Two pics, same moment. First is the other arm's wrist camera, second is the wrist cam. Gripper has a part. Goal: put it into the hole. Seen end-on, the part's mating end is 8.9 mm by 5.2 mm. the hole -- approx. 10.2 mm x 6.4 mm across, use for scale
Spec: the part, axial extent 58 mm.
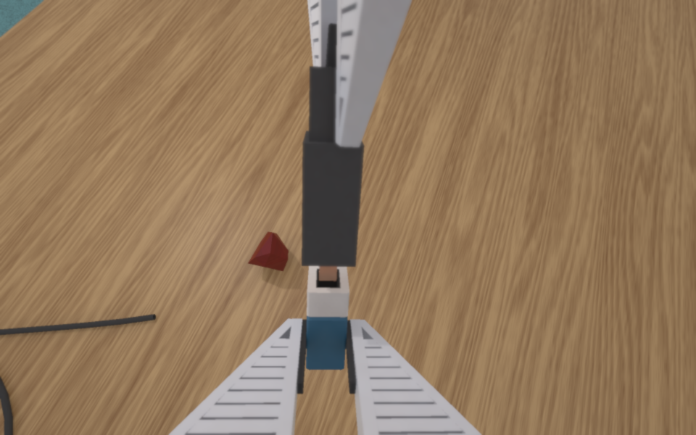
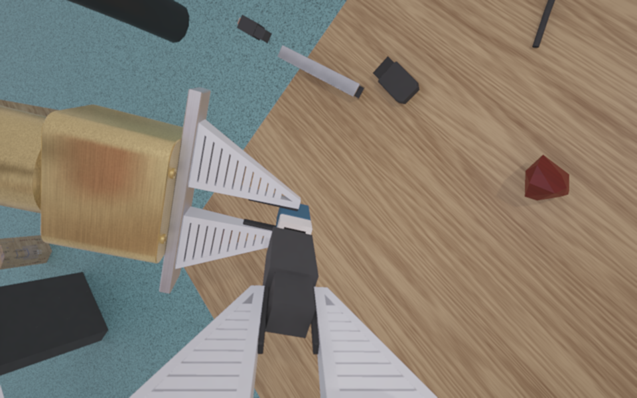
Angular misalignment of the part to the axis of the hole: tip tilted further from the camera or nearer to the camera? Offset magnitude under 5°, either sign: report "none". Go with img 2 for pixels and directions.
none
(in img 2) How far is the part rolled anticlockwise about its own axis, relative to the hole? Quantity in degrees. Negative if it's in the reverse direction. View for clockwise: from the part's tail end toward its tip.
0
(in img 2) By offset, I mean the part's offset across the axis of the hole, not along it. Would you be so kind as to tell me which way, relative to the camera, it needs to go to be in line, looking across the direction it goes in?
Away from the camera
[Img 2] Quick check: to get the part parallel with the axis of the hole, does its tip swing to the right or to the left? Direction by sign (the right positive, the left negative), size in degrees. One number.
0
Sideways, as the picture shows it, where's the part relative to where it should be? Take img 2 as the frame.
Too far left
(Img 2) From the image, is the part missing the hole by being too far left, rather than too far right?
Yes
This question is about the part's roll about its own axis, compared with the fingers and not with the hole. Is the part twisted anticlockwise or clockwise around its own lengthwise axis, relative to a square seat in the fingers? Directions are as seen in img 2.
Clockwise
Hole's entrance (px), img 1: (328, 278)
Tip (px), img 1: (327, 273)
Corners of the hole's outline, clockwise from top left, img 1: (318, 269), (337, 269), (338, 287), (317, 286)
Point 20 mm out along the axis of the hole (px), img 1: (330, 219)
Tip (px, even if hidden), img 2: (288, 237)
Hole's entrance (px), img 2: (293, 235)
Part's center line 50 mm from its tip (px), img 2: (289, 304)
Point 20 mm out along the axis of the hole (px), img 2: (294, 256)
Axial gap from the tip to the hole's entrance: 3.2 mm
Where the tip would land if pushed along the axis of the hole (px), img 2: (288, 234)
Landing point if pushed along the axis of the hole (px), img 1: (327, 282)
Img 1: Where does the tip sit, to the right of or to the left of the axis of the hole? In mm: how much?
Left, 0.2 mm
